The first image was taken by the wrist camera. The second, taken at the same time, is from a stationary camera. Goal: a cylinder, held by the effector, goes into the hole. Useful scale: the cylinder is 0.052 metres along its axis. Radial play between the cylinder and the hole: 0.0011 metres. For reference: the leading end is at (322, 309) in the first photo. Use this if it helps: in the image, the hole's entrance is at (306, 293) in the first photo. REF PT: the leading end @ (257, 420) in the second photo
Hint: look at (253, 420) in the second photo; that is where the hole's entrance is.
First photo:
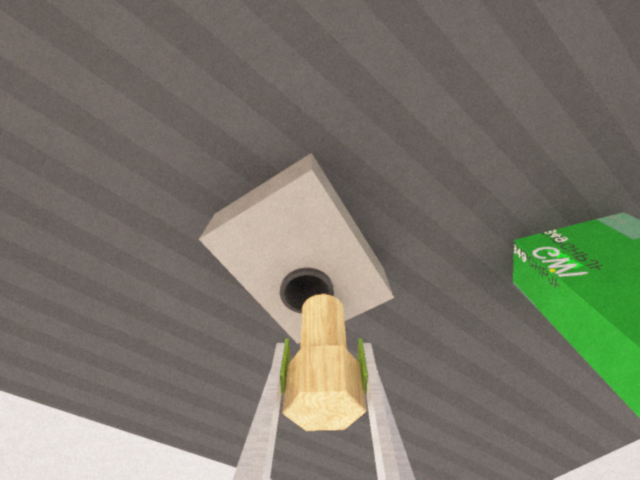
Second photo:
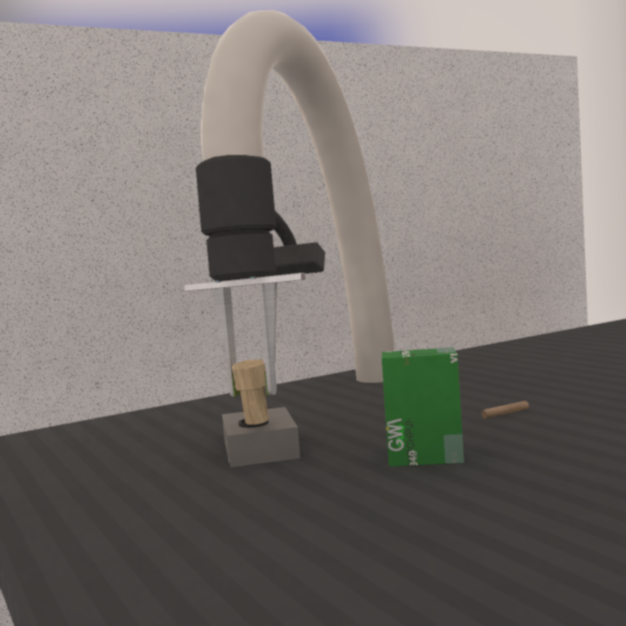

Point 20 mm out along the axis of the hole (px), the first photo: (306, 322)
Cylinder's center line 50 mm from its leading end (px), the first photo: (324, 407)
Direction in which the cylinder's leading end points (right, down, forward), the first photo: [-0.01, -0.57, 0.82]
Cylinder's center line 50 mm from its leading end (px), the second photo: (248, 366)
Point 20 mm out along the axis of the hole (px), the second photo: (251, 398)
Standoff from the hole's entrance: 2.6 mm
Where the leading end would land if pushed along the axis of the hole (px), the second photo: (257, 423)
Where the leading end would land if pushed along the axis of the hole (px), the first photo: (322, 306)
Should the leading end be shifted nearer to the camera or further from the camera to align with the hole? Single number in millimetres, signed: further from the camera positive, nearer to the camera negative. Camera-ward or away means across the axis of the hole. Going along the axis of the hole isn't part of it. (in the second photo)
11.1
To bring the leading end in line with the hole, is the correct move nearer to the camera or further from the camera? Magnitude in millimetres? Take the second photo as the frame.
Further, 11.1 mm
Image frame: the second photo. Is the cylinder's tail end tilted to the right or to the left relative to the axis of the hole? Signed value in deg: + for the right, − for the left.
-4
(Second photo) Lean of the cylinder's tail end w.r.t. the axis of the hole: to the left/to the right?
Left
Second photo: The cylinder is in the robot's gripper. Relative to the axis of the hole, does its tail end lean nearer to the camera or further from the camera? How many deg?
Nearer, 4°
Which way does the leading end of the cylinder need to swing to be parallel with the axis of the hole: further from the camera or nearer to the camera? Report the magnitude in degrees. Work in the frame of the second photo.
Nearer, 4°
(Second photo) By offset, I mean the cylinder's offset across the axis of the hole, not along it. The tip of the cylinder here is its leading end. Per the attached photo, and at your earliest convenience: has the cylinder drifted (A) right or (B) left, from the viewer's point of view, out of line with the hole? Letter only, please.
A
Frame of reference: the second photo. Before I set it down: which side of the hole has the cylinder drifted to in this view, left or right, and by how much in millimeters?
Right, 3.3 millimeters
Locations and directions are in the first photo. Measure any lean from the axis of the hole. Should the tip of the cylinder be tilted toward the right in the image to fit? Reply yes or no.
no
